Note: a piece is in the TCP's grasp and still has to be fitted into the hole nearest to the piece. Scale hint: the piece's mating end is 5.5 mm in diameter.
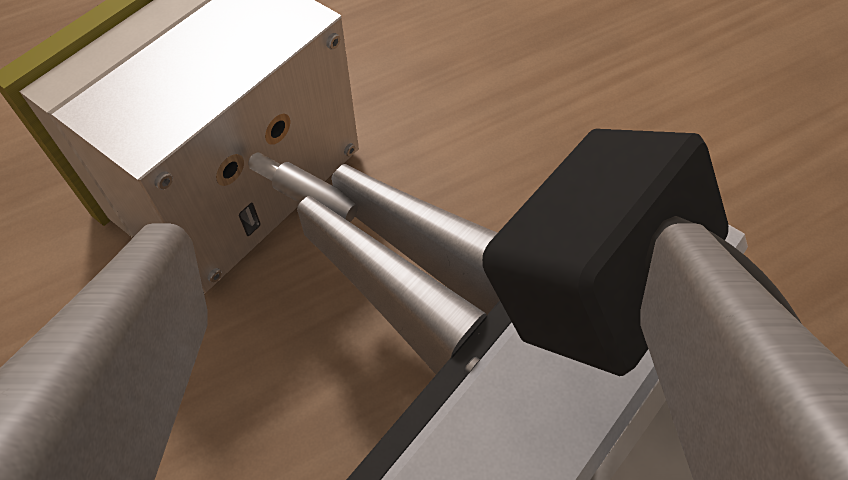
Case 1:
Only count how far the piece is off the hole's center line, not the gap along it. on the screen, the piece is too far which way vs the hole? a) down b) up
b
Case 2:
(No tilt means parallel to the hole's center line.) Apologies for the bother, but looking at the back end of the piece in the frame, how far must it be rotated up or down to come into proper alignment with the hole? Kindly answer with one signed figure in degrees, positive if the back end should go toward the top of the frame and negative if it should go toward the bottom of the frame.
-5°
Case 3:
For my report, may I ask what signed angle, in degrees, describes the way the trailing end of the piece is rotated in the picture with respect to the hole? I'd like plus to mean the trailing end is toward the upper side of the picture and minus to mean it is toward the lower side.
+5°
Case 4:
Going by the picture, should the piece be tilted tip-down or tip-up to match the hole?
tip-up
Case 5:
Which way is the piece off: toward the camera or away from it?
Away from the camera, 2.4 mm.
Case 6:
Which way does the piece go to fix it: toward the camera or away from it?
Toward the camera, 2.4 mm.
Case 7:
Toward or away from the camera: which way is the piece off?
Away from the camera
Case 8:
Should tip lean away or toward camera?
away
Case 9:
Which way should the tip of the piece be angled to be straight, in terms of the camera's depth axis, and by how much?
Away from the camera, 2°
